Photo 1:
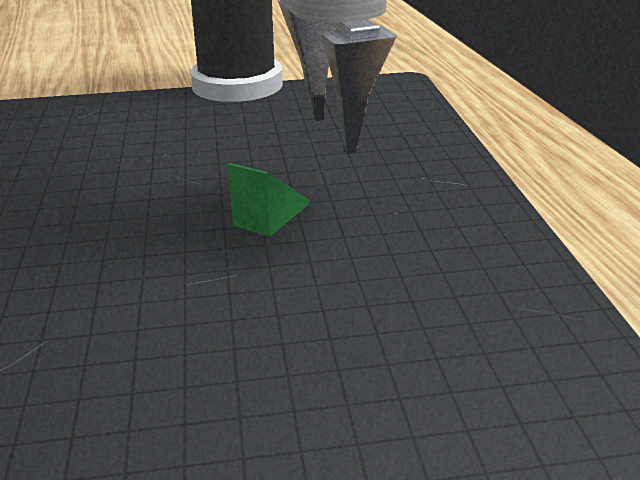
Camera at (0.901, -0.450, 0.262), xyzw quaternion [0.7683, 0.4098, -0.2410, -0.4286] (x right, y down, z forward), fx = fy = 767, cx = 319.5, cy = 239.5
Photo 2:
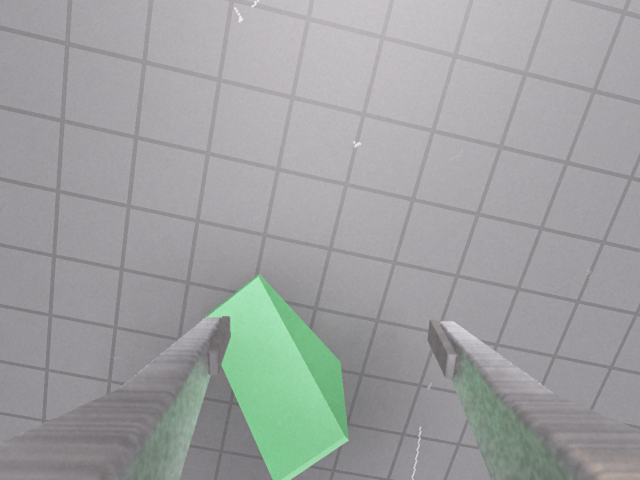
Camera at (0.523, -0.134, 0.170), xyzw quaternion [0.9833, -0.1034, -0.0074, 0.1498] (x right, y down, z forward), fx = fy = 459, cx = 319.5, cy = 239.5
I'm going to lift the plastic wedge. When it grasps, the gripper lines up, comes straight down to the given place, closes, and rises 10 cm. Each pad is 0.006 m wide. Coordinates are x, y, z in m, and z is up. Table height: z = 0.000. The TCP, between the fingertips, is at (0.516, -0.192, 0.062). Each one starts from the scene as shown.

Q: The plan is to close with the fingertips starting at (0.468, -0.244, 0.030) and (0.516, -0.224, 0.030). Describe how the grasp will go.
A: It's held firmly, and lifts cleanly.

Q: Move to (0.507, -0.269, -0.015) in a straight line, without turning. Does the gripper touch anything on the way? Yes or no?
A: Yes
